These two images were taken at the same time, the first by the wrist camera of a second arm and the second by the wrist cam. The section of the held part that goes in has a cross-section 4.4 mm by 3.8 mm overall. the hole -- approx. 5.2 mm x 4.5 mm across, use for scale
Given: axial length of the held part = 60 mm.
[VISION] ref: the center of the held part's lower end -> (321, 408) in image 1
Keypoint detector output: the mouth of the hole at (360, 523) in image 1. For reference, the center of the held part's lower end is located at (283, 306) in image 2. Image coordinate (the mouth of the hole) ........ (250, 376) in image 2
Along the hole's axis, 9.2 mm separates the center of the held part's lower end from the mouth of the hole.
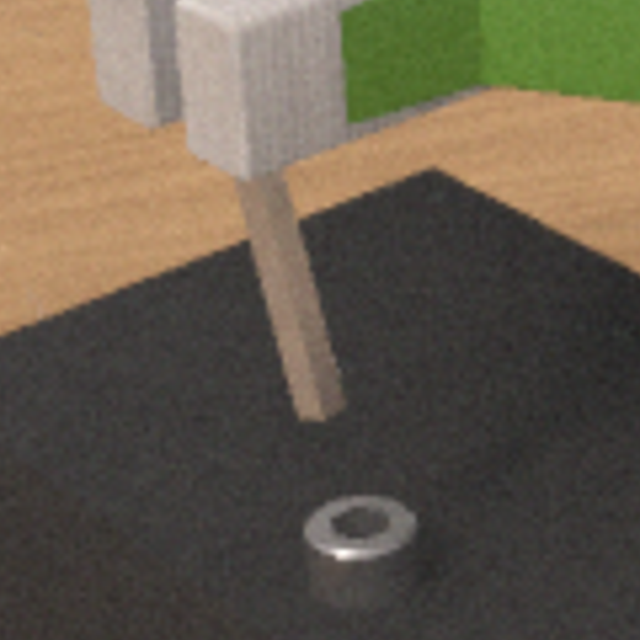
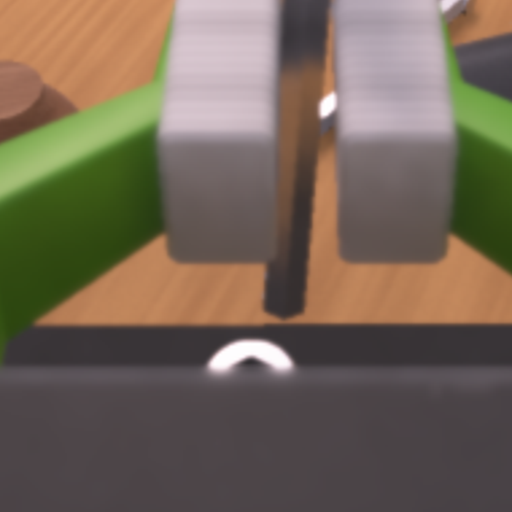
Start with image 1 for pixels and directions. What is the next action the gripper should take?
Tilt the held part's rear end 9° right, pivoting on its tip. Shift the held part 2.3 mm right and 2.3 mm toward the camera. Then slide it straight in.
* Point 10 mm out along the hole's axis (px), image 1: (352, 412)
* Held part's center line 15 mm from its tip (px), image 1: (277, 243)
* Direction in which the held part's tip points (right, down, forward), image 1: [0.22, 0.82, 0.53]
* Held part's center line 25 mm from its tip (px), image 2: (301, 73)
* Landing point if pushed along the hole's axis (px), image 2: (284, 370)
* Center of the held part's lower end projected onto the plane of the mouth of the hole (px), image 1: (329, 510)

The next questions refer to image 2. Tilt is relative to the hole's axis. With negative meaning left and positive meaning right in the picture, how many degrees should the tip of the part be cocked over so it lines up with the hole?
4°

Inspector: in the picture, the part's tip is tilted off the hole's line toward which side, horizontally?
Left
